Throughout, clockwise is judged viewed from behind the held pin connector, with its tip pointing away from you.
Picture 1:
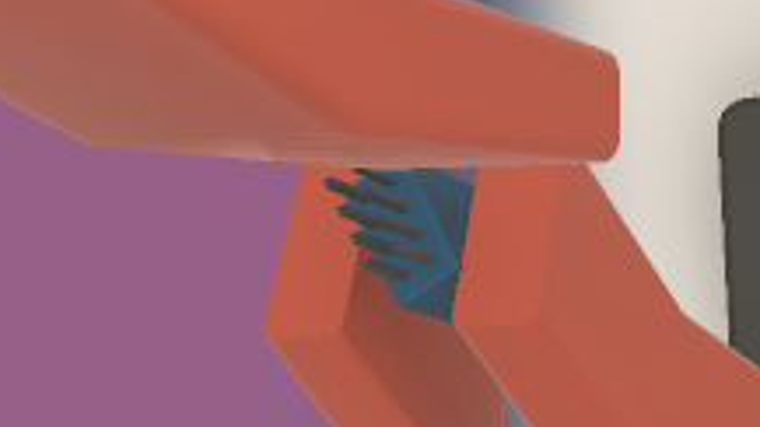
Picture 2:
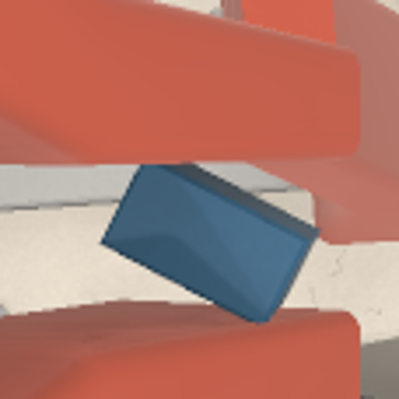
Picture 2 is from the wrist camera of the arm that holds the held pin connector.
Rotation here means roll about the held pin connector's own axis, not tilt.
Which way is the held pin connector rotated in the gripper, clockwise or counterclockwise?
clockwise
